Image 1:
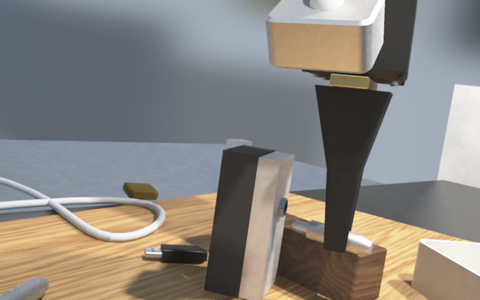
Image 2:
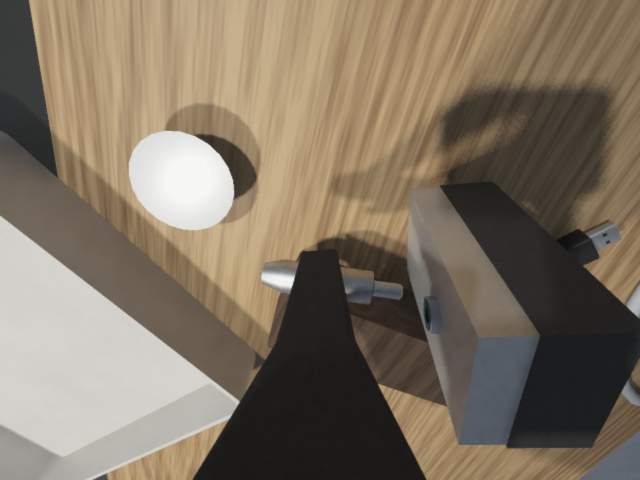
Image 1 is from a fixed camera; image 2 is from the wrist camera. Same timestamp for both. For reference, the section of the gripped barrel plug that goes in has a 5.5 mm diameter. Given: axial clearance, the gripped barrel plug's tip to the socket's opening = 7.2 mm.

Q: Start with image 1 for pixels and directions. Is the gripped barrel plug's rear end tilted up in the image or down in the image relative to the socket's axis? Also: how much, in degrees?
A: 5° down

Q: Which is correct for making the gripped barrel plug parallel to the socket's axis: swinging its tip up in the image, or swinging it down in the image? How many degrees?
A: 5° down

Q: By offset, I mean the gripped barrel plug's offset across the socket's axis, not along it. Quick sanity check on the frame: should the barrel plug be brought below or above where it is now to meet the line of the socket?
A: Above

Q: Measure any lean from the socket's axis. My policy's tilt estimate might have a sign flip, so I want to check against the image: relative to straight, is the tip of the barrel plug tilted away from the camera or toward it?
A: The tip is tilted away from the camera.

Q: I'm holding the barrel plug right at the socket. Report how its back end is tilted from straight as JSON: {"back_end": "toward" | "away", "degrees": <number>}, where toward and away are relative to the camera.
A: {"back_end": "toward", "degrees": 11}

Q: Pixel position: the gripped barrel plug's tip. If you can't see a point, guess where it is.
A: (293, 223)

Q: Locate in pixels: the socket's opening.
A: (285, 207)

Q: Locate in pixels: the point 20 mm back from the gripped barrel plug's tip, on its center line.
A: (323, 233)

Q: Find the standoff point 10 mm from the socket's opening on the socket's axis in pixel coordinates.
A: (301, 211)

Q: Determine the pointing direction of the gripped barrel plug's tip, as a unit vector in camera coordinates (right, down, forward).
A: [-0.86, -0.22, 0.45]

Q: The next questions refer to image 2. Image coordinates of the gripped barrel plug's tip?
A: (401, 292)

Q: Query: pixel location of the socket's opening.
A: (426, 314)

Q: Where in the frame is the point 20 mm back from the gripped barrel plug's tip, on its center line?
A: (345, 284)

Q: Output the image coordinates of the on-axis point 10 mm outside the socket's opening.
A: (396, 315)

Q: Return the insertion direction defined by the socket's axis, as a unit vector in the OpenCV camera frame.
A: [0.99, -0.06, -0.09]

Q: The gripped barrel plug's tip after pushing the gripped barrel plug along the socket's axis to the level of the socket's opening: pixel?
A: (422, 291)

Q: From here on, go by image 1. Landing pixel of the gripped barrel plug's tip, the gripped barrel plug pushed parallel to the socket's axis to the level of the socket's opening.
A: (282, 221)

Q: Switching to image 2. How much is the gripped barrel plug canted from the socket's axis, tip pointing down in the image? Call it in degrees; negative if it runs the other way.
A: 10

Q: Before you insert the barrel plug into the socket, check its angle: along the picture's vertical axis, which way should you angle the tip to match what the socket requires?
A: Up

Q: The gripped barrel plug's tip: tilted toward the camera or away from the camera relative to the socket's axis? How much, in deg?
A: 6° away

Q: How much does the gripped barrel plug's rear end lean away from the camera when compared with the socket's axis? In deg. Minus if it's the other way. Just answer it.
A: -6
